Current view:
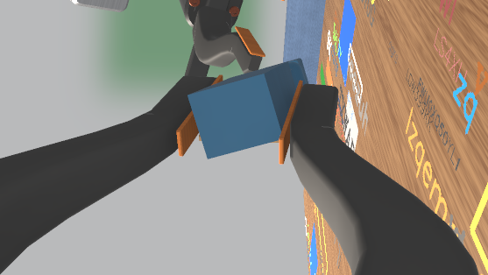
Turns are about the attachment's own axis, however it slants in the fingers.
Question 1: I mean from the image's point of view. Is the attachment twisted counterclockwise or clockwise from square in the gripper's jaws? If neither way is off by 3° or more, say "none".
Counterclockwise
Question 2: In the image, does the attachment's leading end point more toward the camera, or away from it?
Away
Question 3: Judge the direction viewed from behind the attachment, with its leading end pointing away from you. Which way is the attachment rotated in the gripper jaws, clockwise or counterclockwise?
Counterclockwise
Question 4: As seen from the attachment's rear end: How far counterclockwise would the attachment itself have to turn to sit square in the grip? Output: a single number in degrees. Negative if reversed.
-19
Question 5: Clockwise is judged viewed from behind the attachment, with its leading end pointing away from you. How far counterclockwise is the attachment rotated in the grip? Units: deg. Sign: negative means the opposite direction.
19
